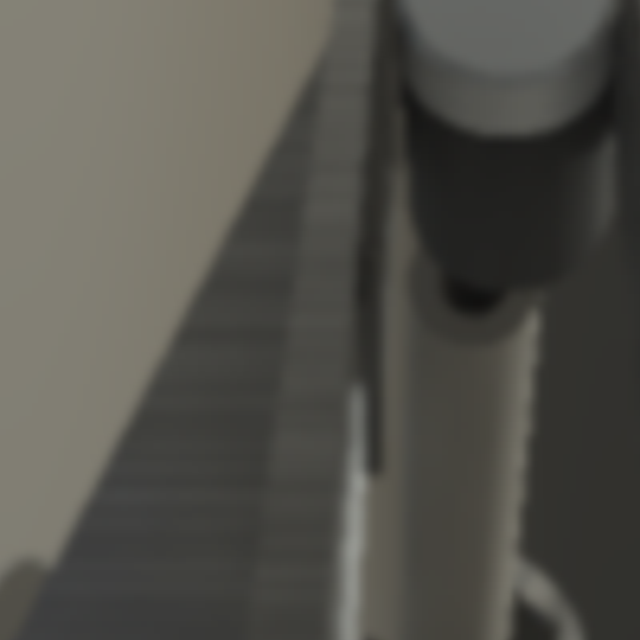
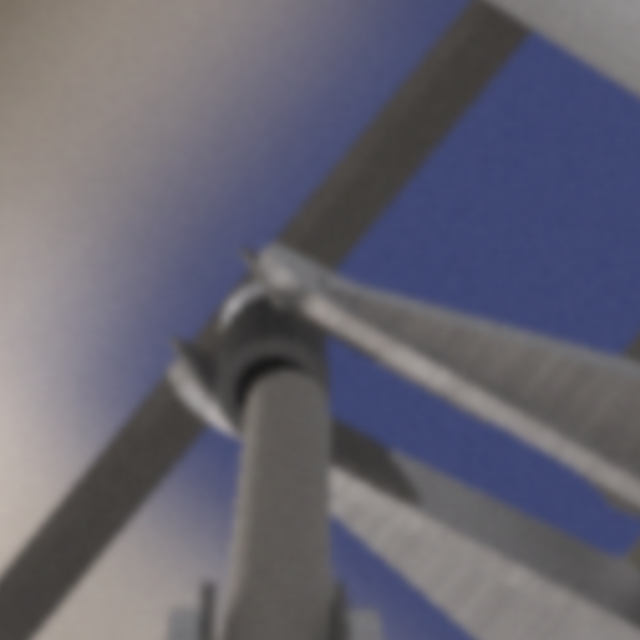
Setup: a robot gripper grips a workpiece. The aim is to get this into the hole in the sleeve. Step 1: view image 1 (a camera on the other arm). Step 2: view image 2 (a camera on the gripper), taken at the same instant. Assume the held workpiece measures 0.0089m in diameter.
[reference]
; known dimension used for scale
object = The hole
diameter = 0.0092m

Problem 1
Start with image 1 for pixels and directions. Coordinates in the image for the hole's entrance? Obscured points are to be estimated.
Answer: [508, 195]
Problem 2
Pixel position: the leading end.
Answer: [473, 281]
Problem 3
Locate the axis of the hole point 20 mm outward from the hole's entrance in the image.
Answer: [510, 345]
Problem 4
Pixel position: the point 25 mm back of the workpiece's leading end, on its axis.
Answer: [465, 435]
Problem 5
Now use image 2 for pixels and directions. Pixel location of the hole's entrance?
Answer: [273, 393]
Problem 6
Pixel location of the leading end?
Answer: [288, 410]
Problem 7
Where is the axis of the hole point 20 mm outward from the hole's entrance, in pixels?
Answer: [272, 457]
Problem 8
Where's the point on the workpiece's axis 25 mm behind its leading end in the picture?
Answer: [284, 483]
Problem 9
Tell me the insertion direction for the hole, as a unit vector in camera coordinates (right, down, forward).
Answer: [0.00, -0.22, 0.98]
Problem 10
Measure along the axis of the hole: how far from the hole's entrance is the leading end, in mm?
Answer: 11 mm
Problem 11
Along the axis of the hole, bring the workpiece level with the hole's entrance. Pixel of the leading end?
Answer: [287, 378]
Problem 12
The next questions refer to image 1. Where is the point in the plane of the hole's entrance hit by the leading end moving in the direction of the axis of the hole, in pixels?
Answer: [471, 199]
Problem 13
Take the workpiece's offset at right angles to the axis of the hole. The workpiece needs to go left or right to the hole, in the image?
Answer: Right
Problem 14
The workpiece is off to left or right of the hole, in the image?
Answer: Left
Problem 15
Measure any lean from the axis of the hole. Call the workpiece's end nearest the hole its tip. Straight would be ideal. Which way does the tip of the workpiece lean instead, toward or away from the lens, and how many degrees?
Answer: Toward the lens, 3°
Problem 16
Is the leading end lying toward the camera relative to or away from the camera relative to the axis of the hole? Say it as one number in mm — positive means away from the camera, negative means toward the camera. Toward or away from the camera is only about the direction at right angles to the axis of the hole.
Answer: 0
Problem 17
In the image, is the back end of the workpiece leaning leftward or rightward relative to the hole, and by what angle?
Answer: Leftward, 2°
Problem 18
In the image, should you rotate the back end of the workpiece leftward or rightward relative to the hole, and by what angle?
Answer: Rightward, 2°
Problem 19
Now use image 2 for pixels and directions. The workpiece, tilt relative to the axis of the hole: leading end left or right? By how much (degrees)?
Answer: 1 degree right
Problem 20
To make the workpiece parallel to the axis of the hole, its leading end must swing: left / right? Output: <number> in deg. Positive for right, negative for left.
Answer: -1
